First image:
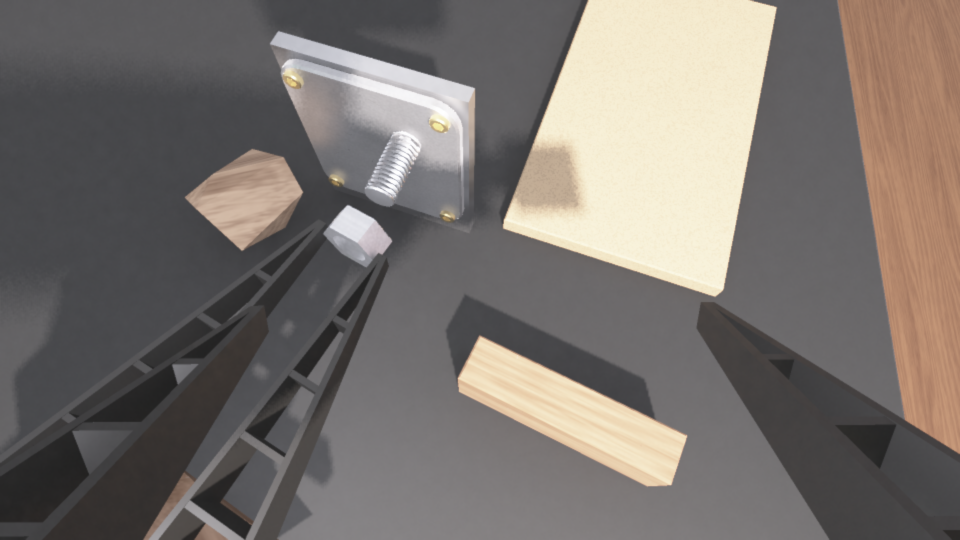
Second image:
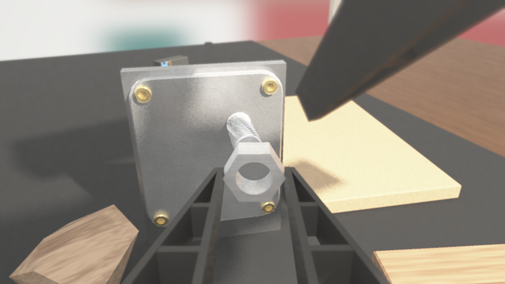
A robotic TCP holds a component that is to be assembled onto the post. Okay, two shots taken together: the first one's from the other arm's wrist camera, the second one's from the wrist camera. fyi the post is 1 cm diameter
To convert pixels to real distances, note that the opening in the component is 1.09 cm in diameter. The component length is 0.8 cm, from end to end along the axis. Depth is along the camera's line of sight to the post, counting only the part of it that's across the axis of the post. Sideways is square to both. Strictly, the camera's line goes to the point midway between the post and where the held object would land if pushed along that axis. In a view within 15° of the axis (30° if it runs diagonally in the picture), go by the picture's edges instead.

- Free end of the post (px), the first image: (378,197)
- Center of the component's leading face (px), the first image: (366,226)
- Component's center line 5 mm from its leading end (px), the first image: (356,239)
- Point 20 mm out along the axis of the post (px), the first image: (350,255)
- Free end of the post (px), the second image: (248,148)
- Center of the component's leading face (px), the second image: (254,165)
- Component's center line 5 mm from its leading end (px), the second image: (254,172)
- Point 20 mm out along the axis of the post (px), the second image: (261,179)
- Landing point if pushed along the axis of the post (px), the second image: (248,151)
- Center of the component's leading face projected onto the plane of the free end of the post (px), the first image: (379,199)

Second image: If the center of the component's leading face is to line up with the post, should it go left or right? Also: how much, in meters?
0.0004 m right

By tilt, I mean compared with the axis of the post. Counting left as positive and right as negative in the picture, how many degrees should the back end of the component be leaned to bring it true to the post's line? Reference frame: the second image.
-9°

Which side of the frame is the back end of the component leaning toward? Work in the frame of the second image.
Left

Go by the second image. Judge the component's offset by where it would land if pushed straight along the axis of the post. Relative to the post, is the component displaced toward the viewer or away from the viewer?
Away from the viewer

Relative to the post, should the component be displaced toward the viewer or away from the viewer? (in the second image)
Toward the viewer

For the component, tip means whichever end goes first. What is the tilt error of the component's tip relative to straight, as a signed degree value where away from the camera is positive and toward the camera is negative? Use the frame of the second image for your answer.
+6°

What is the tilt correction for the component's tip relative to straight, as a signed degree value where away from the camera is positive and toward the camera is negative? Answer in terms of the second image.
-6°

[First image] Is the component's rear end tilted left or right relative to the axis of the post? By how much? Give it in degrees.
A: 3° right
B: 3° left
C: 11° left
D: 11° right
C

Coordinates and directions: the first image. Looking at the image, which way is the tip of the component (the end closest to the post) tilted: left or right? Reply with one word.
right
